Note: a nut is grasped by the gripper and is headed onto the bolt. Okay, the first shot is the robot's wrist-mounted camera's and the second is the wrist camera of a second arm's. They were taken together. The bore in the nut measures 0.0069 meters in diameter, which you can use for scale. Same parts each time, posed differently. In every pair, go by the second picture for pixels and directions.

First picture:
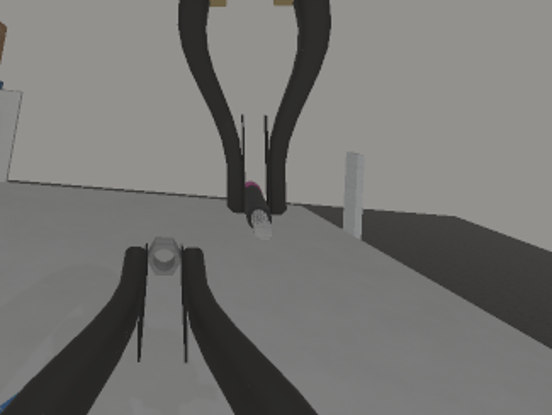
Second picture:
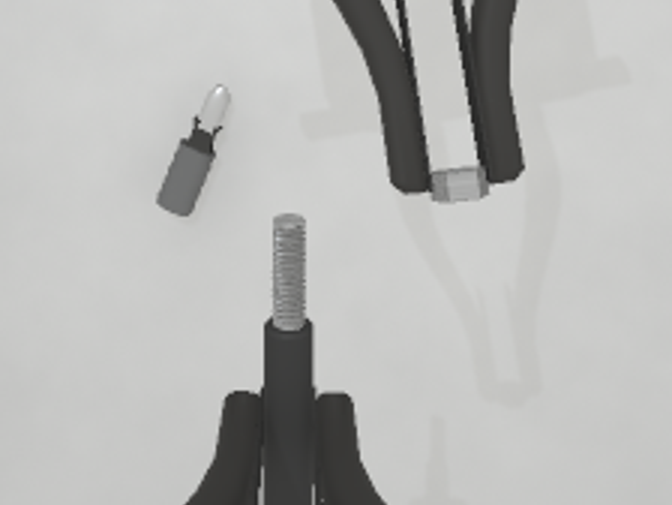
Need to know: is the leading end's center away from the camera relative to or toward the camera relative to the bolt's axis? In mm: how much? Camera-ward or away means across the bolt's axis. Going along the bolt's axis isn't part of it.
Away, 10.5 mm
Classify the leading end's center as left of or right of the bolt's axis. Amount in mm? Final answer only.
Right, 31.1 mm
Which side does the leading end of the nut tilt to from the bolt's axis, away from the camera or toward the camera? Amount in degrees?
Toward, 12°
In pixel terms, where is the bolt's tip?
x=289, y=219
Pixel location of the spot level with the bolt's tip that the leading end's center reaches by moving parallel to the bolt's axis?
x=460, y=206

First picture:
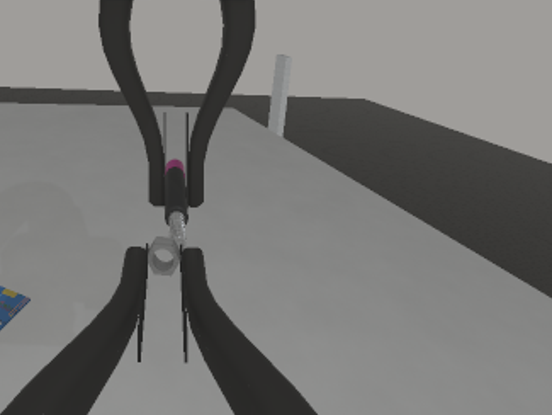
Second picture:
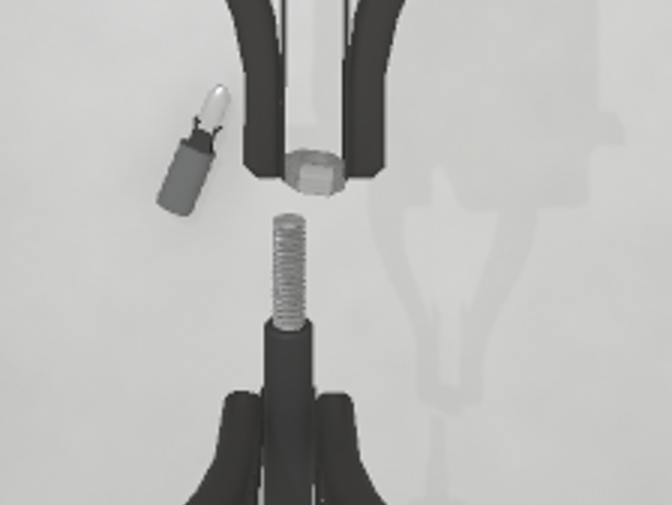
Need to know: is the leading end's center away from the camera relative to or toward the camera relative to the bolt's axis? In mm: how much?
Toward, 1.2 mm
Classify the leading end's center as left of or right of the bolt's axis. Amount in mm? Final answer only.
Right, 4.2 mm
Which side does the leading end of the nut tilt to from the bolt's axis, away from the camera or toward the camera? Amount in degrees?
0°
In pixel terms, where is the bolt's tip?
x=289, y=219
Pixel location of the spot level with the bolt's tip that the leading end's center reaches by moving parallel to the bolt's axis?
x=313, y=221
